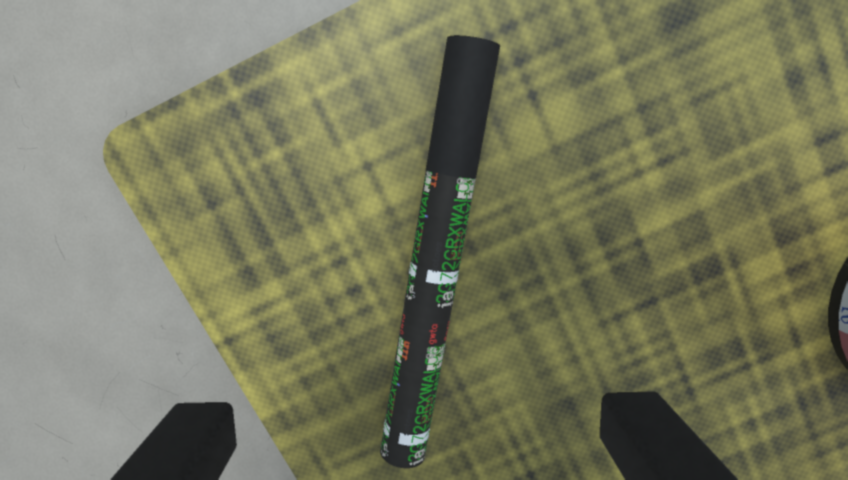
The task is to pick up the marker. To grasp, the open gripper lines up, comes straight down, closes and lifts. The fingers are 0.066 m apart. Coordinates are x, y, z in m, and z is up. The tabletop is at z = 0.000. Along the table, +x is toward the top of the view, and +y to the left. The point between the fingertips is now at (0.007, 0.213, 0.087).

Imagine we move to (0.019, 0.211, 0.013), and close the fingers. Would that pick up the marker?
No
